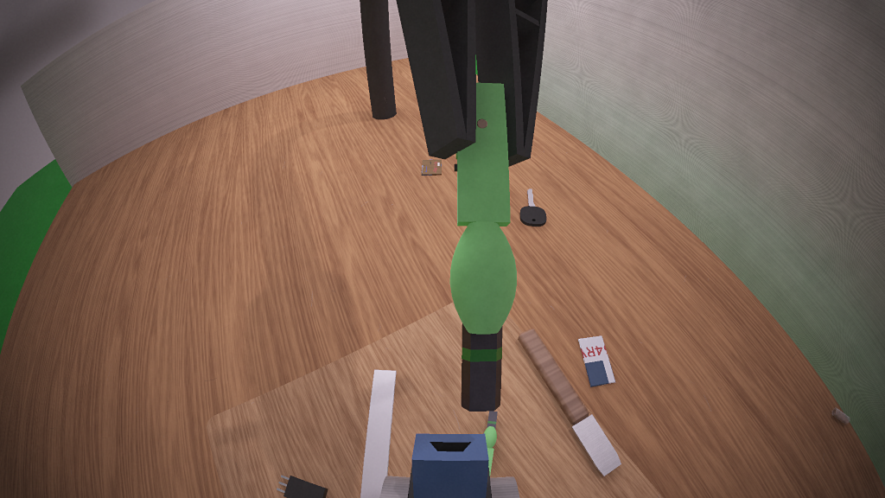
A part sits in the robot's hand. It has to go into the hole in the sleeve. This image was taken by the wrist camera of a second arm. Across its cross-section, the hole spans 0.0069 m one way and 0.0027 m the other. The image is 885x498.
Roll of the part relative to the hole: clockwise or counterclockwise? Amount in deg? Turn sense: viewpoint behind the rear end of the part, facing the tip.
1° counterclockwise
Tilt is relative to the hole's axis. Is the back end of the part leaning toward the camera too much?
No
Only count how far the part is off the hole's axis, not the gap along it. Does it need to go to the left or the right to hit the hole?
left
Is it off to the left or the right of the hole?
right
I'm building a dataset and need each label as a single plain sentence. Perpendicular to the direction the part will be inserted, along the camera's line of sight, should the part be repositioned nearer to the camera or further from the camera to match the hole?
It should be repositioned further from the camera.
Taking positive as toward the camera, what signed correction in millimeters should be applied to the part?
-3 mm
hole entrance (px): [450, 446]
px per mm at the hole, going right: 6.3
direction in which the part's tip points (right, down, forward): [-0.01, 0.99, -0.11]
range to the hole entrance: 5.9 cm
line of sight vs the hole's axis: 53°
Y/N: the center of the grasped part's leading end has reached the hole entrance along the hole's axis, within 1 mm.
no
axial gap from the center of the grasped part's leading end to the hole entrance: 9 mm
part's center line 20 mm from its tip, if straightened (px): [485, 271]
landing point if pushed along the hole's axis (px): [478, 457]
